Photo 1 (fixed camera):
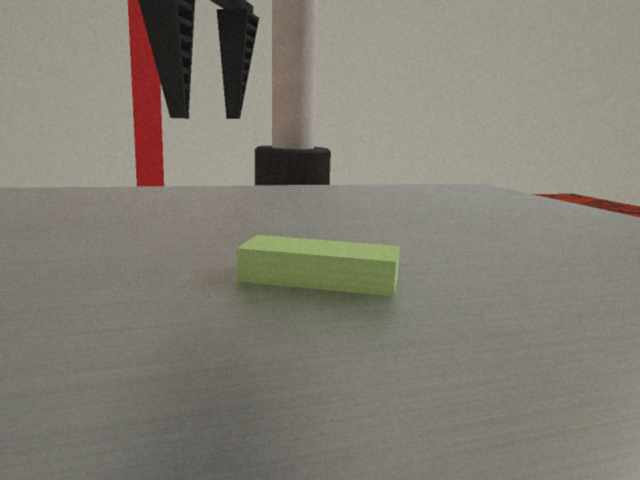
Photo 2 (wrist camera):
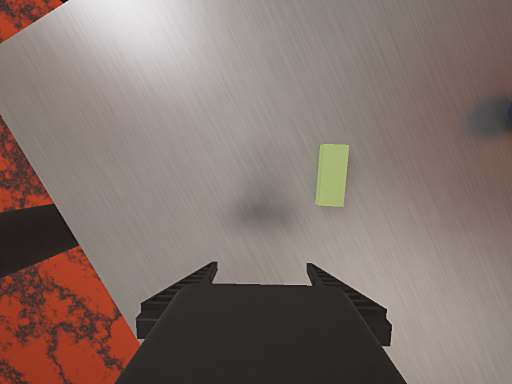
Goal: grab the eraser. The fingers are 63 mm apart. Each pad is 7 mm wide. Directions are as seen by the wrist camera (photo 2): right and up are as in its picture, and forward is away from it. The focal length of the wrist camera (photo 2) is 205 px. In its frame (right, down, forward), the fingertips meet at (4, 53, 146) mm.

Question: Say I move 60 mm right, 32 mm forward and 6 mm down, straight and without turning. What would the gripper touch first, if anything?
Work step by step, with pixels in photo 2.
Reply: Path of the gripper's tip: (261, 266) to (330, 259)
Height above the table: 53 mm to 21 mm
Nothing is in the way.
Answer: Nothing

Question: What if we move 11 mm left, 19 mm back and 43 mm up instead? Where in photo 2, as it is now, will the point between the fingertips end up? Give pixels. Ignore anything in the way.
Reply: (245, 208)

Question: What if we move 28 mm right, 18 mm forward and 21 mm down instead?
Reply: (295, 285)
